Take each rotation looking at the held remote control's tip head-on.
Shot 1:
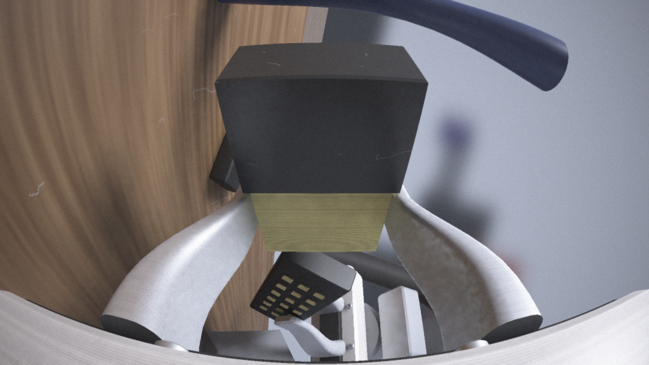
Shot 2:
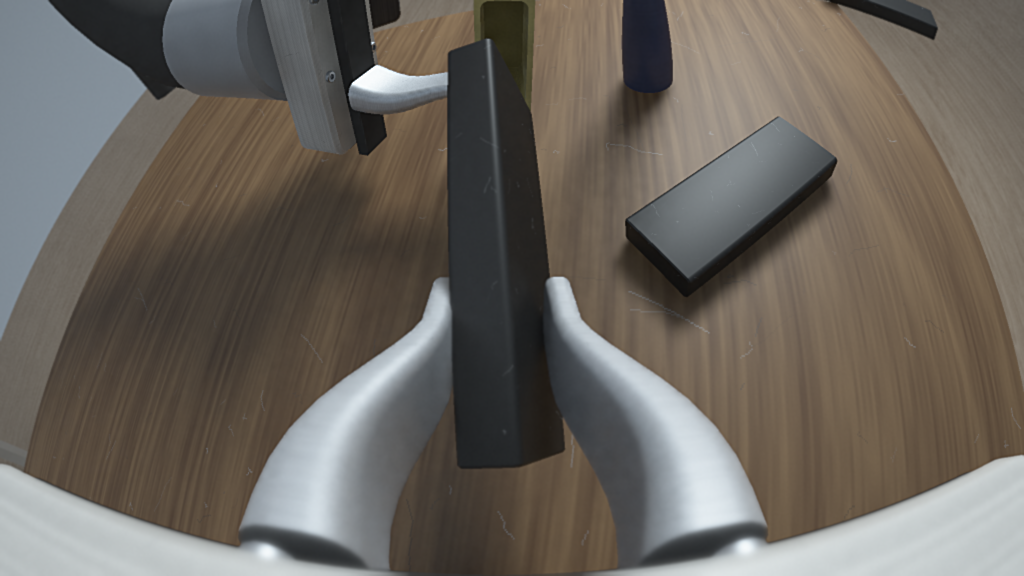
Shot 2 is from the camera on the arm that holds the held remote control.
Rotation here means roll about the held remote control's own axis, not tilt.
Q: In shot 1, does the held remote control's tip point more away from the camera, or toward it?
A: toward
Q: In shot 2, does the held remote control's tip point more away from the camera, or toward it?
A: away
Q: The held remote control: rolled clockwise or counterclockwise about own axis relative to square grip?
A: clockwise
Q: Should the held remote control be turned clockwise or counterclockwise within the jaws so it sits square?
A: counterclockwise
